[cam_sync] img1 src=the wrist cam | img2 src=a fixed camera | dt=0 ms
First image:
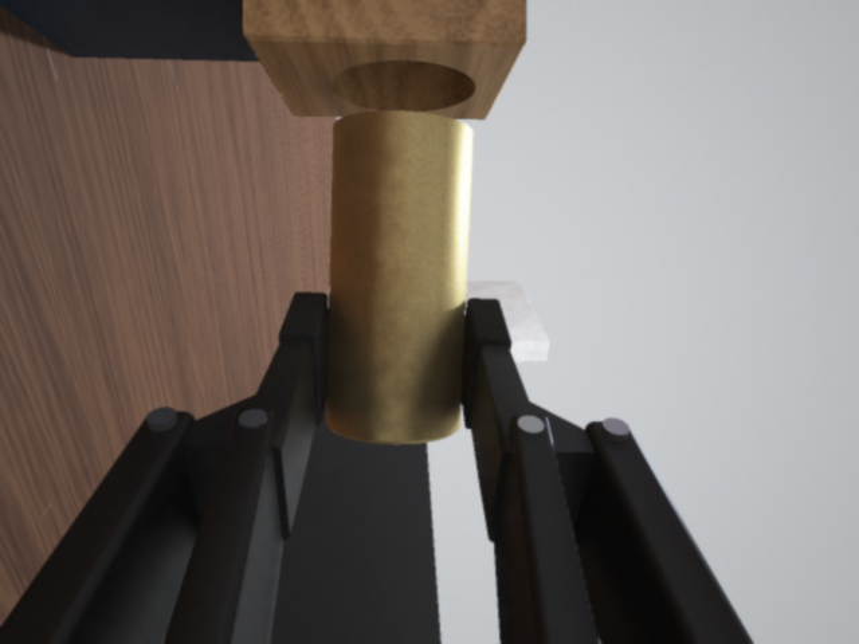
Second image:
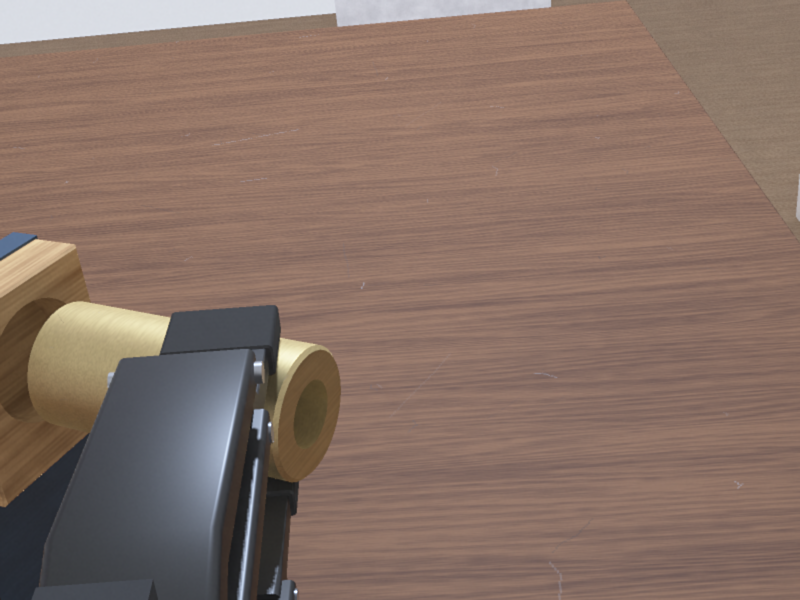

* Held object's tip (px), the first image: (403, 132)
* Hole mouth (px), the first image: (403, 89)
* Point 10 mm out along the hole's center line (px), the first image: (403, 130)
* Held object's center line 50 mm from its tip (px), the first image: (396, 329)
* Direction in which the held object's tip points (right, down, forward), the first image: [0.04, -1.00, -0.08]
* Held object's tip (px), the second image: (72, 363)
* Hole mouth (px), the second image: (41, 360)
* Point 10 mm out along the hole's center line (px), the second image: (69, 365)
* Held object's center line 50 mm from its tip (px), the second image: (224, 395)
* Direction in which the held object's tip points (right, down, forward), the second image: [-0.91, -0.15, 0.38]
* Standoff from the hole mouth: 10 mm
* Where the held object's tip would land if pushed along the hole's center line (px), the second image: (45, 358)
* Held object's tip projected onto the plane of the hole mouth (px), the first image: (403, 91)
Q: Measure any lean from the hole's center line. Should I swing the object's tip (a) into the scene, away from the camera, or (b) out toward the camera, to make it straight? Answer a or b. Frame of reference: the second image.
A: a
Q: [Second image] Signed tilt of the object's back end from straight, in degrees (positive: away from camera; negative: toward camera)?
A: +1.8°
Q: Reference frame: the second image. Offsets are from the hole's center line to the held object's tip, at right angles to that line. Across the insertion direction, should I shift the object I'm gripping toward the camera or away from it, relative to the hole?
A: I should shift it toward the camera.
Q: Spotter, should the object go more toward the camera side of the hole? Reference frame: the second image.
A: Yes
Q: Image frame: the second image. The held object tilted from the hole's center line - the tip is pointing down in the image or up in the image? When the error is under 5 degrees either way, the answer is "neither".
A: neither
